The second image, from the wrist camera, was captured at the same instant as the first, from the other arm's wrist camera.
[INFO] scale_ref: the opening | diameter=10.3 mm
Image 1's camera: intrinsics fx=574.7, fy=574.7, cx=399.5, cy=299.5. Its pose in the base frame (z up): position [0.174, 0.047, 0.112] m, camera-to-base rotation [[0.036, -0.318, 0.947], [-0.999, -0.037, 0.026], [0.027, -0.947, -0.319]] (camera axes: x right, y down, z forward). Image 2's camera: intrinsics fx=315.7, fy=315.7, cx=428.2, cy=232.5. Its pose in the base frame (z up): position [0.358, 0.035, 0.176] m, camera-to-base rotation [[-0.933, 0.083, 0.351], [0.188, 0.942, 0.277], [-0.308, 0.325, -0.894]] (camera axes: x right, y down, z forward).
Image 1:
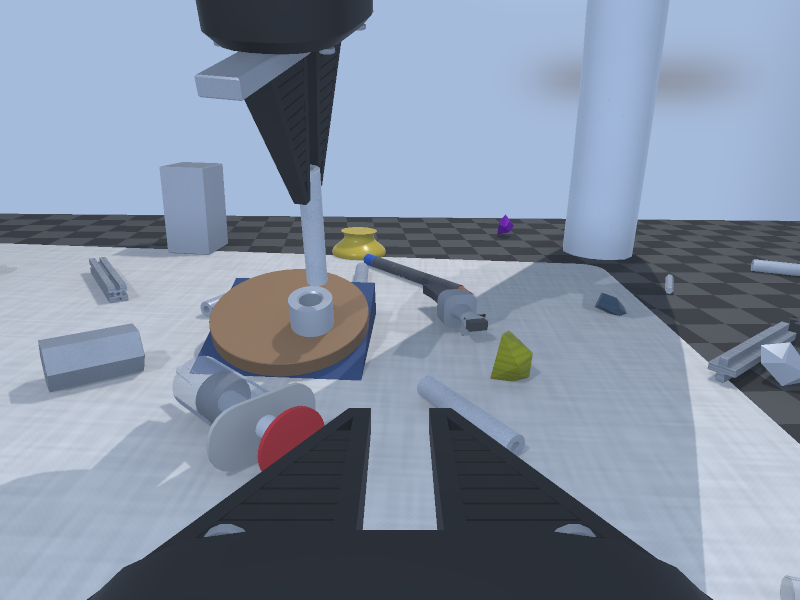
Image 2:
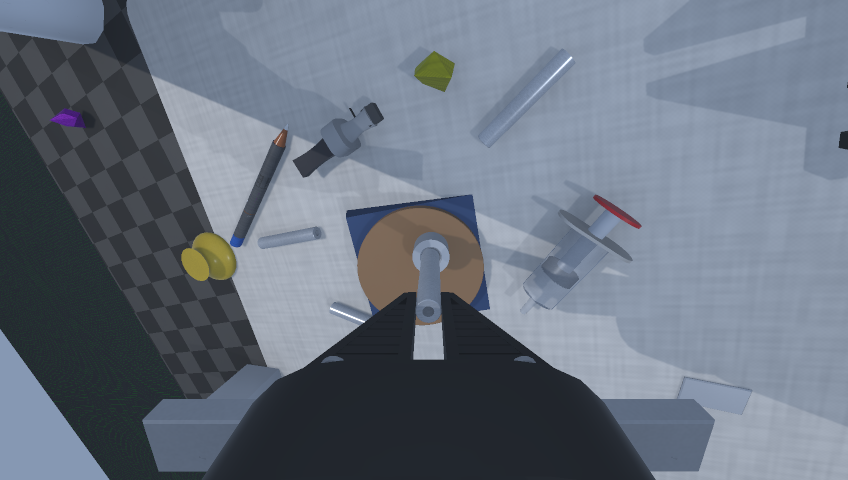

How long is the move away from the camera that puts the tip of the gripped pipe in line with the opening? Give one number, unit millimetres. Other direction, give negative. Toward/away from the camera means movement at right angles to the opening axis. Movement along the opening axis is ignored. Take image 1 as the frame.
1

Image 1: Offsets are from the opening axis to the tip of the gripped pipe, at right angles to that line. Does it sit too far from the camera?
No.

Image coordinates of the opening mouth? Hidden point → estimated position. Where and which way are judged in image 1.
(310, 298)

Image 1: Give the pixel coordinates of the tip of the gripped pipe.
(317, 280)

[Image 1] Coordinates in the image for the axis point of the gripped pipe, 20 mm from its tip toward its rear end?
(314, 241)

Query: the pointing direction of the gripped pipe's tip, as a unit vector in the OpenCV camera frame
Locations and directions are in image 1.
[-0.02, 0.81, 0.59]

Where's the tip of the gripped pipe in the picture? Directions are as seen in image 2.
(430, 257)

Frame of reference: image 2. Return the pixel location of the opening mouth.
(430, 257)

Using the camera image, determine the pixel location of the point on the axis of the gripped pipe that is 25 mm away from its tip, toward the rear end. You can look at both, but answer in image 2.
(429, 278)

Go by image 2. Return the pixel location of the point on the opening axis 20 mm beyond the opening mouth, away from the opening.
(430, 272)

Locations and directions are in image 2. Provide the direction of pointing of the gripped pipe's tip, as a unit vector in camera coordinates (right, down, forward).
[0.02, -0.28, 0.96]

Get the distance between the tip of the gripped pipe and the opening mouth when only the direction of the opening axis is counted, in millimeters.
10

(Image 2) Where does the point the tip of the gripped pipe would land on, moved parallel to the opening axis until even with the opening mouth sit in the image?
(430, 250)

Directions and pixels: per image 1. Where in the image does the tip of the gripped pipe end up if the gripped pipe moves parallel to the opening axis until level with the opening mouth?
(318, 299)

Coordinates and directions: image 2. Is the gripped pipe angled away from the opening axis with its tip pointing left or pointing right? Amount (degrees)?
0°
